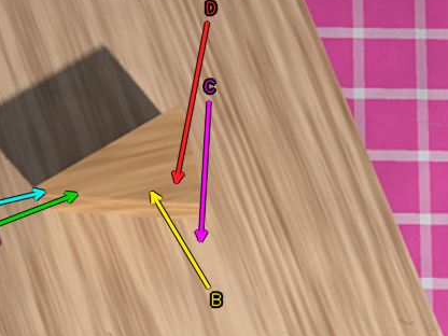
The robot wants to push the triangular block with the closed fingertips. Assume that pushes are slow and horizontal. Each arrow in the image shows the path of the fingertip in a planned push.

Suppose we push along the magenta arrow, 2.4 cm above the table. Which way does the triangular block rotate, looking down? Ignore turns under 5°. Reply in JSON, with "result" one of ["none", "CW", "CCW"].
{"result": "CW"}
